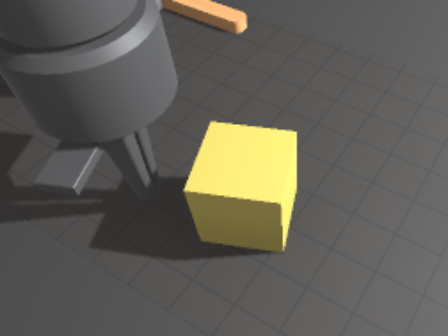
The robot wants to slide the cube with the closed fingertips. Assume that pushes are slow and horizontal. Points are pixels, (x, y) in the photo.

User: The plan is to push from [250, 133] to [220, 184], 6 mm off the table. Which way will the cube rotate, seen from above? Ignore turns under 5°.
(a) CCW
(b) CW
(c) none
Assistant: a
